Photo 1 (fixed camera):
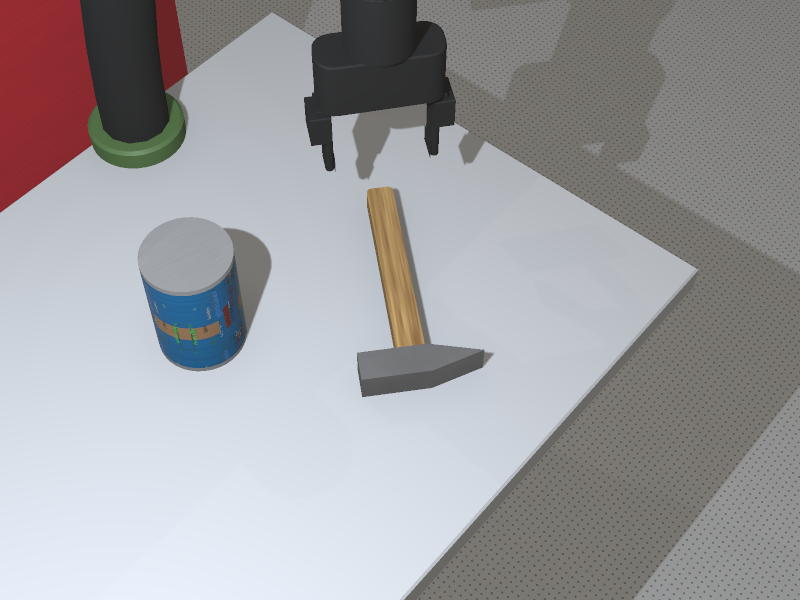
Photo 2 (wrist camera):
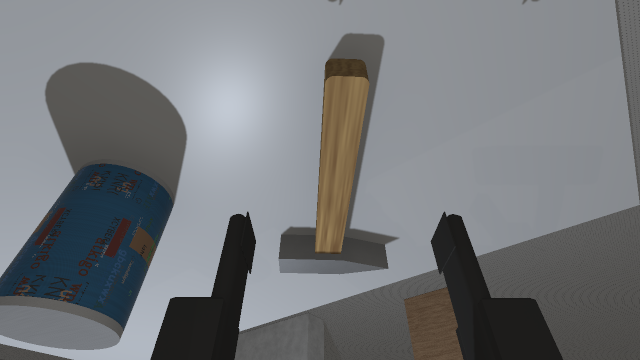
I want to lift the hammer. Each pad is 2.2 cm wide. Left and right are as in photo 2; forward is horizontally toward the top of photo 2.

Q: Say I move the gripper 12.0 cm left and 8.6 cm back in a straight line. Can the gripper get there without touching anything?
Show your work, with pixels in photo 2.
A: Path of the gripper's tip: (344, 227) to (146, 306)
Height above the table: 9.5 cm to 9.5 cm
After 10.9 cm, a finger hits the can at (98, 322).
Answer: No
